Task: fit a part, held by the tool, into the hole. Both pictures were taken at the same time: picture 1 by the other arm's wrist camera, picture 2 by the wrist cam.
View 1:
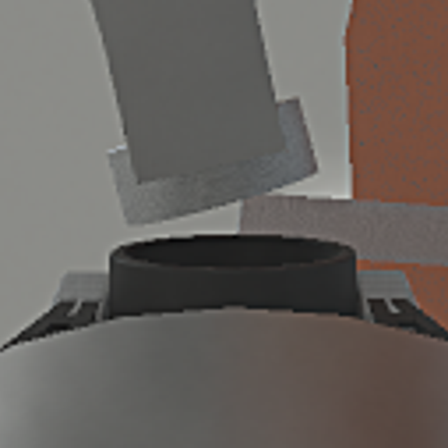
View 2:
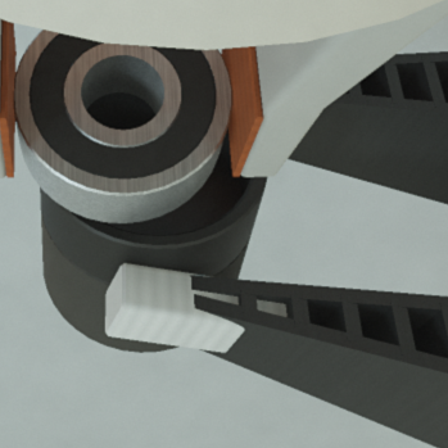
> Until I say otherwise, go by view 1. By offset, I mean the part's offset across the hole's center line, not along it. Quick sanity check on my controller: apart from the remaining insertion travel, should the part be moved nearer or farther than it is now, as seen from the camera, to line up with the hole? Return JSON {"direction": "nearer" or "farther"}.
{"direction": "nearer"}
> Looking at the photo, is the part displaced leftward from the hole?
Yes
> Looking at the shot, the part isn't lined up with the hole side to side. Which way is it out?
Left
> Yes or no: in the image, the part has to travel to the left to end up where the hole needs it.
No
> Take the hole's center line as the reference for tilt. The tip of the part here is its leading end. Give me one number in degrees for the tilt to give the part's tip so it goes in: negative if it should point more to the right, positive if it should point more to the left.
+15°
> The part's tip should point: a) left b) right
a
